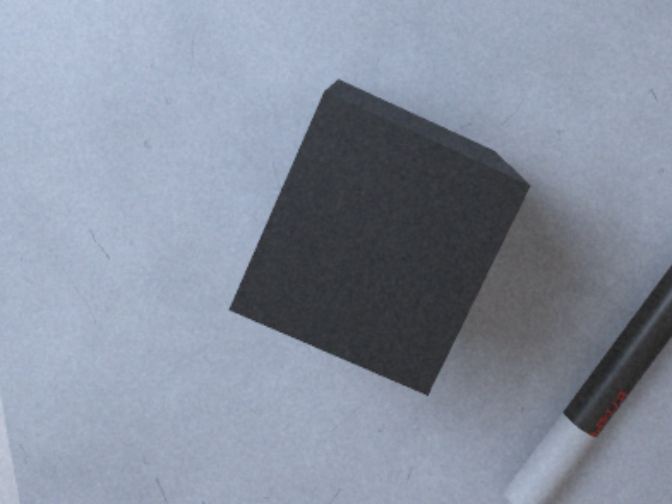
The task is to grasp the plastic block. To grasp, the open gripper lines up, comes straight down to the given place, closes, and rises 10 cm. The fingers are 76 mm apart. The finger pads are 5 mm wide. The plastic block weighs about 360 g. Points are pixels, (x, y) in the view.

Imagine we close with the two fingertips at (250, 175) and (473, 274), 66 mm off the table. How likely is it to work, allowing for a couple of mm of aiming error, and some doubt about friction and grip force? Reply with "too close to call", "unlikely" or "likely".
too close to call
